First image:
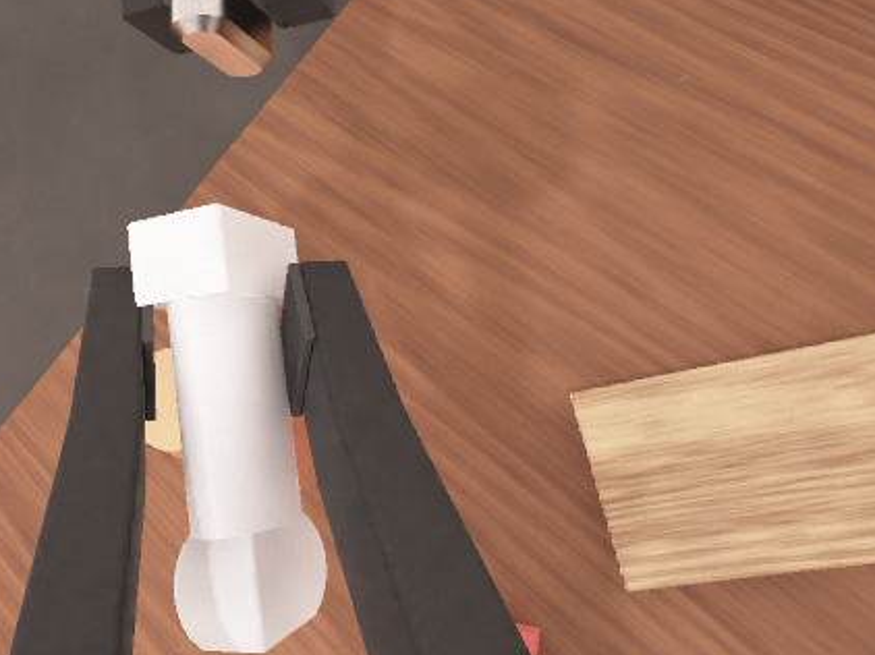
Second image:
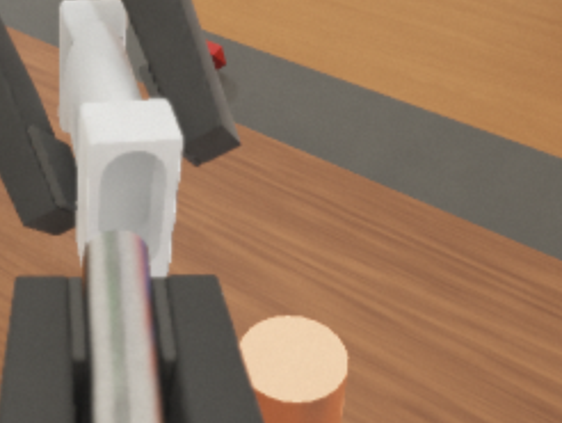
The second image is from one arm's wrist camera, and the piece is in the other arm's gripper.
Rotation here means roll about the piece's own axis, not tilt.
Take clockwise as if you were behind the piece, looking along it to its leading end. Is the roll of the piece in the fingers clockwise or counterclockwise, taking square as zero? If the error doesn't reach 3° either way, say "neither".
counterclockwise

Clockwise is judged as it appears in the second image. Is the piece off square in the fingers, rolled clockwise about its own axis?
yes

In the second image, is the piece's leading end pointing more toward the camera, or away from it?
toward

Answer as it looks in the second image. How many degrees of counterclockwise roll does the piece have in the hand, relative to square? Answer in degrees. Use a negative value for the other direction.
-31

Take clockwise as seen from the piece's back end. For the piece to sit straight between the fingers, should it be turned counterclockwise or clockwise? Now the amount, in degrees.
31° clockwise
